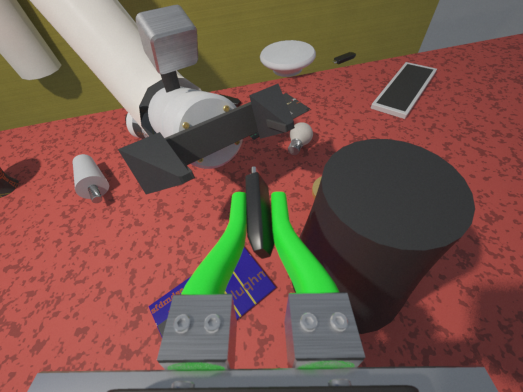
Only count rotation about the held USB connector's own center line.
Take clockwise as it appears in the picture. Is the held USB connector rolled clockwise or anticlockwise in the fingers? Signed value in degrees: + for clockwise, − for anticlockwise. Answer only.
-25

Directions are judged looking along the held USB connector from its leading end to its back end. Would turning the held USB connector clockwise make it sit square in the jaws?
No

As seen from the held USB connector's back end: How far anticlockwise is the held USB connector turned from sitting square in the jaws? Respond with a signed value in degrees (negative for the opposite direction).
25
